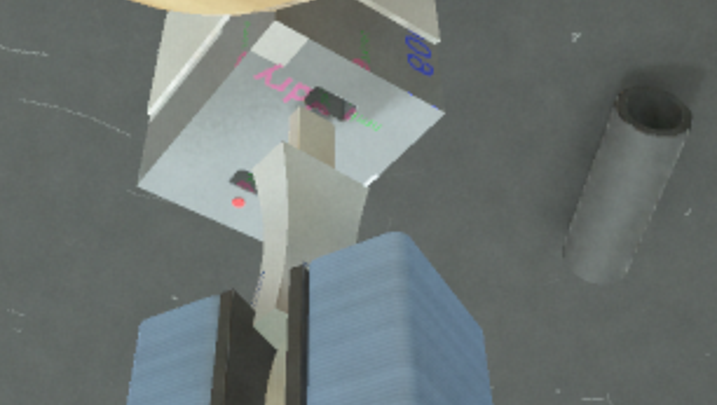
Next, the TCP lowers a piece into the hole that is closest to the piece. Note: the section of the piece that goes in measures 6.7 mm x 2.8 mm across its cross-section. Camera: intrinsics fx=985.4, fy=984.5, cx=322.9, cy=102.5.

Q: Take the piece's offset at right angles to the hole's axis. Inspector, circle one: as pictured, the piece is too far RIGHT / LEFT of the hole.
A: Left
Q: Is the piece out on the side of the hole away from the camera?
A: Yes
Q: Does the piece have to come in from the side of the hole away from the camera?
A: Yes
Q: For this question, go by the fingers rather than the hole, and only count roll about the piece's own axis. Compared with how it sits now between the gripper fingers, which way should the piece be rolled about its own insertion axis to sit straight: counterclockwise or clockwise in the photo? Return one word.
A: clockwise
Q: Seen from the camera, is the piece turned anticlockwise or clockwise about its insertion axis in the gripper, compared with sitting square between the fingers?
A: Anticlockwise
